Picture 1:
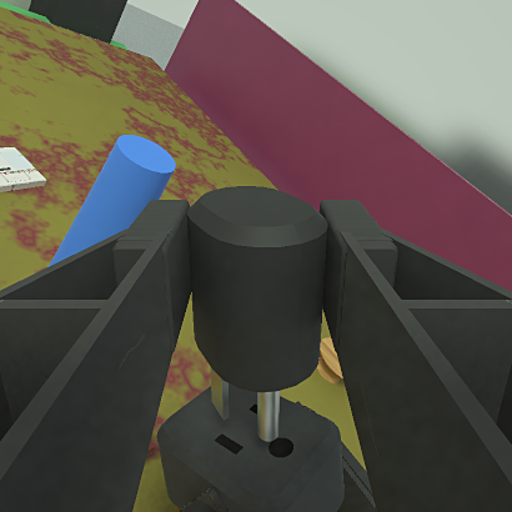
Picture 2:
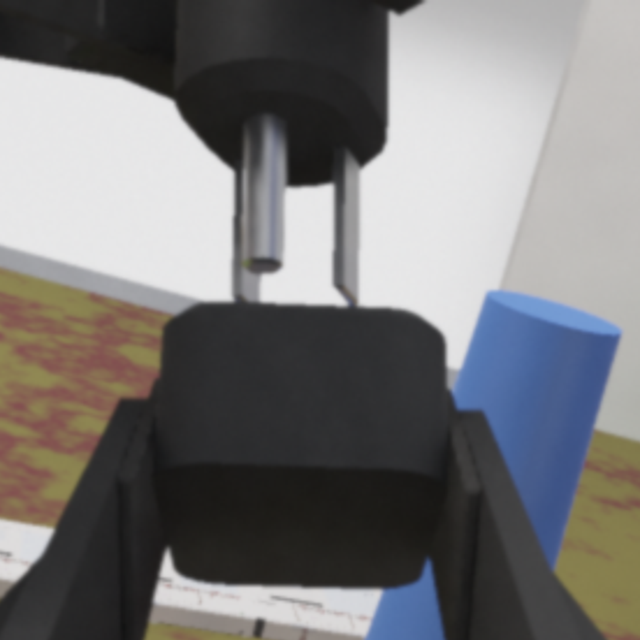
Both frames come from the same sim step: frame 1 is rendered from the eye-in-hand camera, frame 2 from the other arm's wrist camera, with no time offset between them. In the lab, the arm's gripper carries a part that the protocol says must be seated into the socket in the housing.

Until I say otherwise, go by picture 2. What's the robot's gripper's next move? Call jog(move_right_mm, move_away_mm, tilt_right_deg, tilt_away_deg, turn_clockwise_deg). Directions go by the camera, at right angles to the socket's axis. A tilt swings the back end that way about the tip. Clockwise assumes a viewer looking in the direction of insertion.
jog(2.6, 1.0, 1, 8, -19)
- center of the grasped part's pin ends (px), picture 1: (254, 415)
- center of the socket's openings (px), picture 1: (261, 436)
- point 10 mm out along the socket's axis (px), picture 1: (257, 400)
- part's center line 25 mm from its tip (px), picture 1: (254, 323)
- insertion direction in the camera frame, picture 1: [0.10, 0.97, 0.23]
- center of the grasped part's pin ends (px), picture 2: (280, 287)
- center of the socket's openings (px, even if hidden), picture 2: (300, 357)
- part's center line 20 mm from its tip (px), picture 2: (283, 127)
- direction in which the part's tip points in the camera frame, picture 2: [-0.01, 0.98, -0.17]
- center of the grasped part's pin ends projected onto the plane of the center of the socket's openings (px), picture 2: (278, 352)
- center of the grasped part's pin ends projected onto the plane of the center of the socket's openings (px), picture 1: (258, 445)

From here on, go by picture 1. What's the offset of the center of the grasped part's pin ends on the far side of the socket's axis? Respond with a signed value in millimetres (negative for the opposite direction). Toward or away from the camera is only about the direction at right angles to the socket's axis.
-2.6
